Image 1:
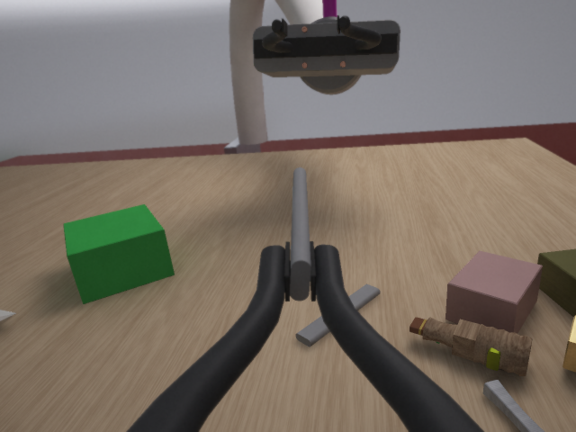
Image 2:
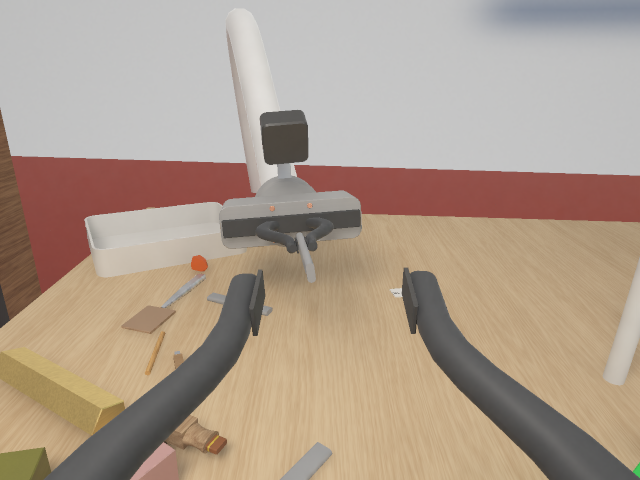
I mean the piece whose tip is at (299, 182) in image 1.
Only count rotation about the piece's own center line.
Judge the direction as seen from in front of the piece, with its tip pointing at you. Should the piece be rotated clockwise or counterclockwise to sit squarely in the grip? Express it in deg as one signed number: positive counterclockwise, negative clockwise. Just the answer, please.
-4
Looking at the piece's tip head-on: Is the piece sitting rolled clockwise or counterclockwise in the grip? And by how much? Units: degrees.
Counterclockwise, 4°
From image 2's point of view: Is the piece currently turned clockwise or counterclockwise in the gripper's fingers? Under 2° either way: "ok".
Counterclockwise
